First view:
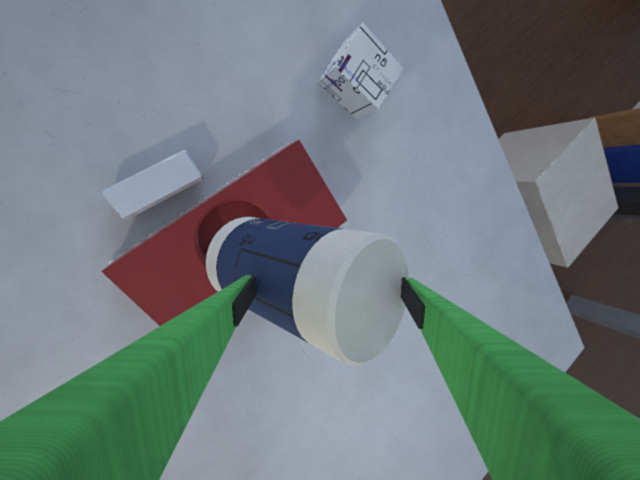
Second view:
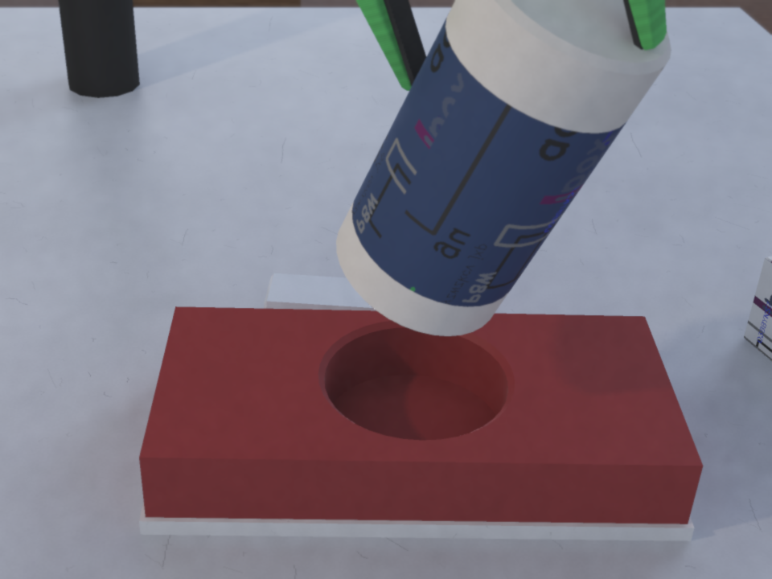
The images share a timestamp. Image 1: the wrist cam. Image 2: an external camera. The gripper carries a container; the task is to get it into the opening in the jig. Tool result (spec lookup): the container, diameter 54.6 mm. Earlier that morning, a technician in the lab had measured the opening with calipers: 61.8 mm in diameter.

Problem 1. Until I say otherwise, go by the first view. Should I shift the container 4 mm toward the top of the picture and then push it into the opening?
No. Tilt the container's tail end 23.0° to the left, pivoting on its leading end. Then make that move, and guide it straight in.

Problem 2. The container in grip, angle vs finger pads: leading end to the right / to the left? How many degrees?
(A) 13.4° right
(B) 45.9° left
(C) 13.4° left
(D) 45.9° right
B

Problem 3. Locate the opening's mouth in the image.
[239, 240]

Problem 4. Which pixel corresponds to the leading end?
[246, 258]

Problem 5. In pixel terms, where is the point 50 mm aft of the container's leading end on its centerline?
[294, 273]

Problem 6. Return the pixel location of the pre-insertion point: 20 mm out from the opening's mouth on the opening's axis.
[242, 245]

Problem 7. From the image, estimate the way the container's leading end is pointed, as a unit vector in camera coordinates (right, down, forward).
[-0.71, -0.12, 0.70]

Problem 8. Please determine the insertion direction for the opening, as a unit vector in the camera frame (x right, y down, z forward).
[-0.38, -0.18, 0.91]

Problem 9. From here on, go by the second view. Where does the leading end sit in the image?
[416, 271]

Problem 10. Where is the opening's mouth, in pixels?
[416, 375]

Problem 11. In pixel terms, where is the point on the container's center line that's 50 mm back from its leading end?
[486, 153]

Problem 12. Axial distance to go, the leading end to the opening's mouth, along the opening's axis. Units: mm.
43 mm

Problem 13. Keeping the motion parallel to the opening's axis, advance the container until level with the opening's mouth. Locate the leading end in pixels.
[408, 381]

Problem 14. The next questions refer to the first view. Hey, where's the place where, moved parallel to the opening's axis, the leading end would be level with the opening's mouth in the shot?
[239, 245]
